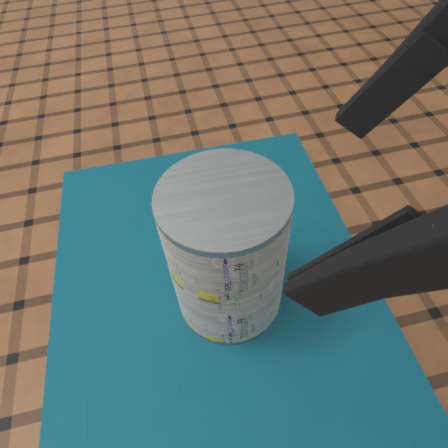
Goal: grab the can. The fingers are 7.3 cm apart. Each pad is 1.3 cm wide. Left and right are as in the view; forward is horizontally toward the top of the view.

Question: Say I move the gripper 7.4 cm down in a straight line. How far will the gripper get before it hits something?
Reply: All the way
